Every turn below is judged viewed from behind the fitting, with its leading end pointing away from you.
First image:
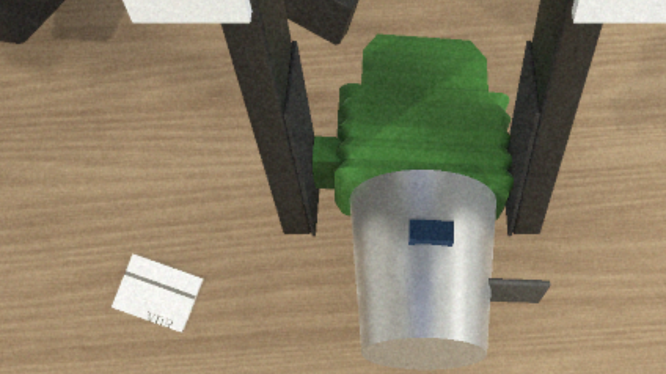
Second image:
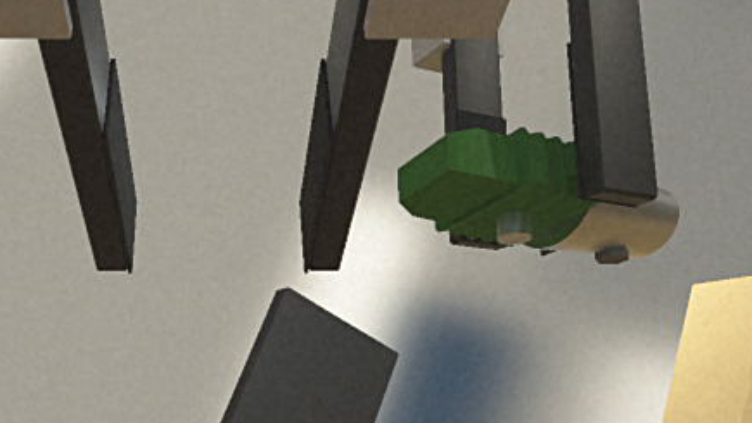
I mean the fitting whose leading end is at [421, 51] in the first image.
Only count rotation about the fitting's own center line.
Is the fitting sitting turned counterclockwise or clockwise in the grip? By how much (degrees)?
6° clockwise
